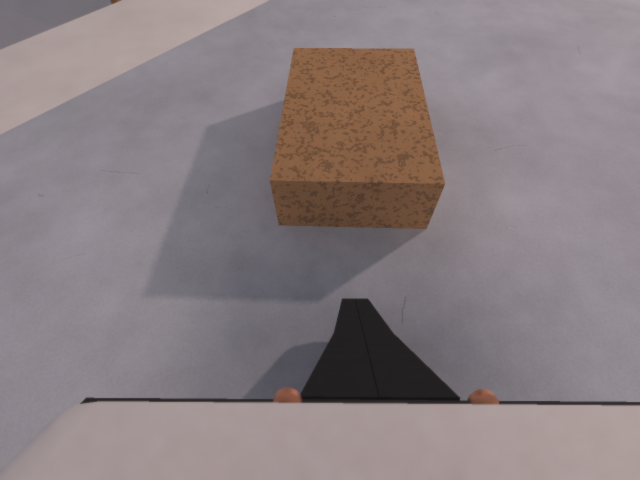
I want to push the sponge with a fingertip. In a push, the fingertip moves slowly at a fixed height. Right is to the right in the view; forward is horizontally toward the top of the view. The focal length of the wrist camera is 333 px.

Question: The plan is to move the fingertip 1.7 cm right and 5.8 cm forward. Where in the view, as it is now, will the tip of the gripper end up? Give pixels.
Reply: [383, 187]

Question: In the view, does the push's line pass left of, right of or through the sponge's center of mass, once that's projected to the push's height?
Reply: Right of it

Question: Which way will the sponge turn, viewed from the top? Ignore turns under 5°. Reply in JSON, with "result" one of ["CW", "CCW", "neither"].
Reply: {"result": "CCW"}
